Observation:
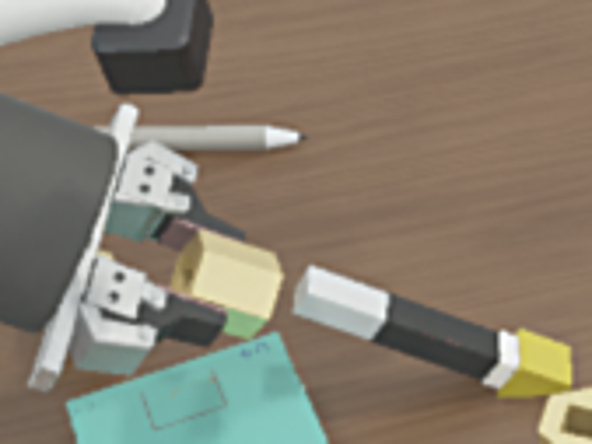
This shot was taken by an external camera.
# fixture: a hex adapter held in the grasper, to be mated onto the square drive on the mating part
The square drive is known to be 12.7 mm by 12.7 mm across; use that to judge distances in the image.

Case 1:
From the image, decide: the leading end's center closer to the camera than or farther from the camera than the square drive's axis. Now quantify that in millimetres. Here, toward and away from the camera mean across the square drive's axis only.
Hard to tell from this view: somewhere between 23 mm closer and 4 mm closer. I'd look again from closer, or from another side.
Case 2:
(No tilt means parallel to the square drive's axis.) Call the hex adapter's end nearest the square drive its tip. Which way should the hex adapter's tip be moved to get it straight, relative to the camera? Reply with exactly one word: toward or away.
toward
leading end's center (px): [262, 296]
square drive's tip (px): [302, 289]
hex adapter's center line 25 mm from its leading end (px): [195, 276]
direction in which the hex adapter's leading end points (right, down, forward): [0.83, 0.35, 0.44]
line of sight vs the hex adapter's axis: 70.2°
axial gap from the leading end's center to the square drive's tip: 14 mm
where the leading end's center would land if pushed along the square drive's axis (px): [300, 309]
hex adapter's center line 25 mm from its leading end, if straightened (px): [195, 273]
